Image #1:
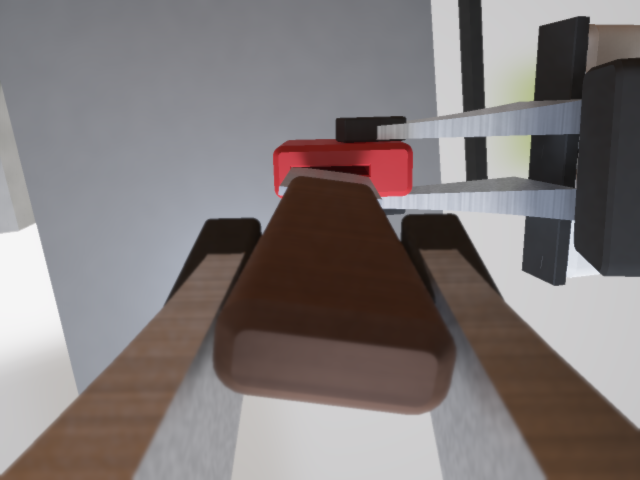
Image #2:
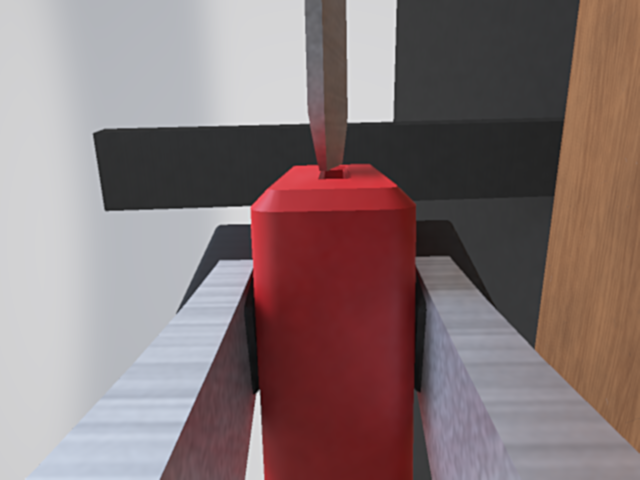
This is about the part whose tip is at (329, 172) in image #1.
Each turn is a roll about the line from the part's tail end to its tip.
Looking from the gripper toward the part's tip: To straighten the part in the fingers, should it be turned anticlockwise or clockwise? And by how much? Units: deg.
anticlockwise, 8.8°

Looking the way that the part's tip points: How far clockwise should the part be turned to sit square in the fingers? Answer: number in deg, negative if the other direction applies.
-8.8

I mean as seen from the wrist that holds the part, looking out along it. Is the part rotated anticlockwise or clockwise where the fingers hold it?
clockwise

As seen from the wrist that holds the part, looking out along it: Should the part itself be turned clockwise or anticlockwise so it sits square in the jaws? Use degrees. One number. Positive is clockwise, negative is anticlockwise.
-8.8
